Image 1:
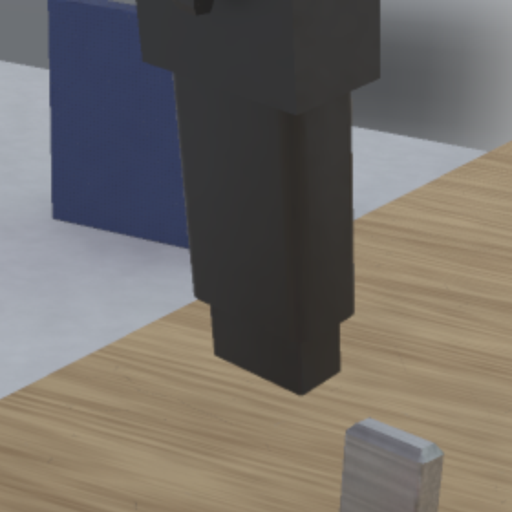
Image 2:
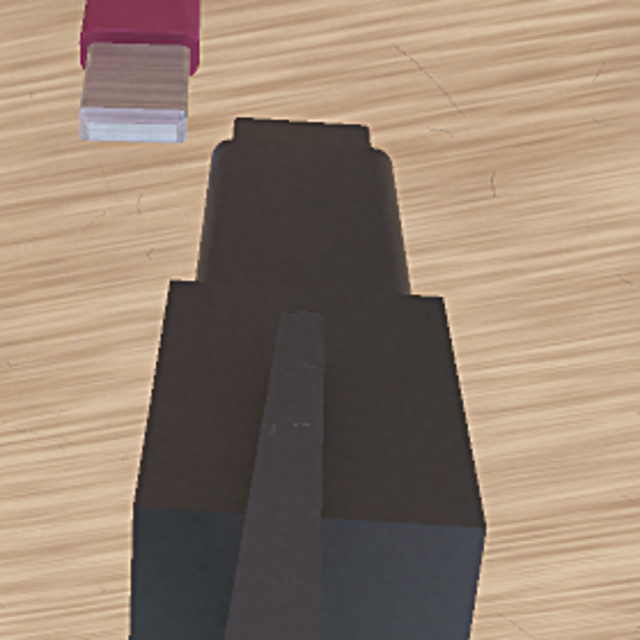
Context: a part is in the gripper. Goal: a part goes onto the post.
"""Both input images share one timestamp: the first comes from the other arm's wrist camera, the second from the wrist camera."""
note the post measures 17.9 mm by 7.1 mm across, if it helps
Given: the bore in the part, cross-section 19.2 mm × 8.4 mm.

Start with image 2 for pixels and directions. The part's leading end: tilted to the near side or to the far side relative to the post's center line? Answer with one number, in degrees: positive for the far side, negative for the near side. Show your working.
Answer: Leading end at [299, 151]
30 mm back along its center line: [300, 248]
If it were straight, that would be at [310, 283]
The difference has a component of 32.0 px to the near side
At about 5.16 px/mm, that's 32.0 / 5.16 = 6.2 mm
Its rear end leans asin(6.2 / 30) = 12° that way, so its leading end points to the far side
Answer: 12
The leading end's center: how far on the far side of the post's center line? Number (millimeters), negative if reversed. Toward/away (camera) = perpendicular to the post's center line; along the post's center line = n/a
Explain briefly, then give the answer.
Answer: Image 2: leading end at [299, 151], post at [132, 132]
Image 1: leading end at [277, 363], post at [395, 432]
Let g be the gap along the axis, d the offset away from image 2's camera, and s the offset to the right in image 2
s ≈ 27.4 mm
In image 2 it looks 0.9 mm out along the axis: 0.62 g + 0.78 d - 0.08 s = 0.9
In image 1 it looks 10.6 mm out along the axis: 0.91 g + 0.34 d + 0.23 s = 10.6
Solving: g = 4.6 mm, d = 0.3 mm
Answer: 0.3
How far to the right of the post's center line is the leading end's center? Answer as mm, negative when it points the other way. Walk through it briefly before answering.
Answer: Leading end at [299, 151], post at [132, 132]
Gap along the axis ≈ 4.7 mm
Pushed straight on, it lands at [298, 133]
Its miss has a component of 165.6 px right
Scale that way ≈ 6.05 px/mm
Offset = 165.6 / 6.05 = 27.4 mm
Answer: 27.4
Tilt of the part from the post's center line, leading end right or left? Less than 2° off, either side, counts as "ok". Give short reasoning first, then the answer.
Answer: Leading end at [299, 151]
30 mm back along its center line: [300, 248]
If it were straight, that would be at [310, 283]
The difference has a component of 11.4 px left
At about 6.99 px/mm, that's 11.4 / 6.99 = 1.6 mm
Its rear end leans asin(1.6 / 30) = 3° that way, so its leading end points right
Answer: Right
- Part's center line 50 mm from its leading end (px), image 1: [262, 102]
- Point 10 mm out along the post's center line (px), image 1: [399, 379]
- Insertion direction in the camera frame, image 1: [-0.10, 0.91, 0.41]
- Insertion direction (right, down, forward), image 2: [-0.04, -0.55, 0.83]
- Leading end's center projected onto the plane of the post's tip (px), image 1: [275, 387]
